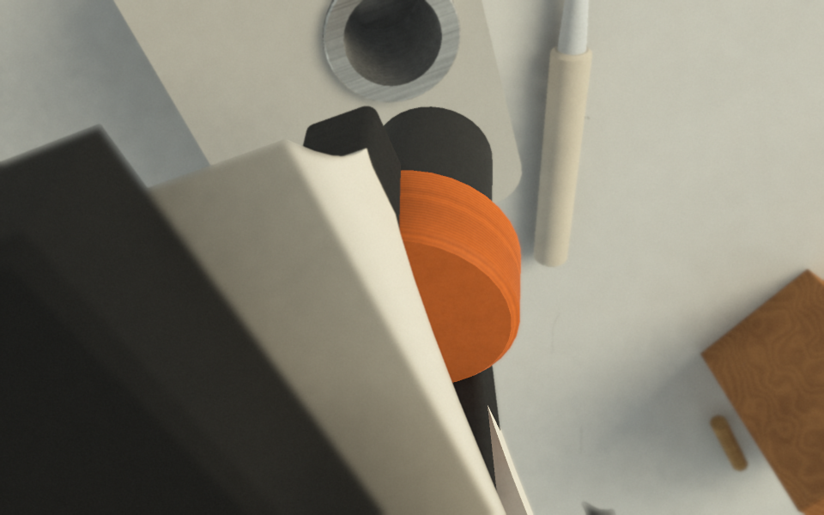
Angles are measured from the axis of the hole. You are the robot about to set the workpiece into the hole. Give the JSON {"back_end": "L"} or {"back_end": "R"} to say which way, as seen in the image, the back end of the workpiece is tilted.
{"back_end": "L"}
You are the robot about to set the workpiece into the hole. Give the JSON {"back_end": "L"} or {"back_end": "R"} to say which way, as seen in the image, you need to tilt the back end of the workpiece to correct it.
{"back_end": "R"}
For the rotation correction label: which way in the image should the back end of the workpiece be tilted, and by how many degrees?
Right, 15°
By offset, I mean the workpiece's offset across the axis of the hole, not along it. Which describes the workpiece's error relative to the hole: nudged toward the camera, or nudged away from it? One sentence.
It's nudged away from the camera.
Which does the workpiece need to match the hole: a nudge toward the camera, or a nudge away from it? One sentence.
It needs a nudge toward the camera.
